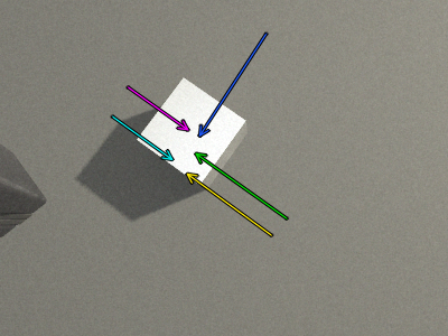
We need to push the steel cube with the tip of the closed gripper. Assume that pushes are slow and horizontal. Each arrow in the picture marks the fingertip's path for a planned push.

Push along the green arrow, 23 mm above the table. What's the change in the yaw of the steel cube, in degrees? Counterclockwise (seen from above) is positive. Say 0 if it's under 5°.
-18
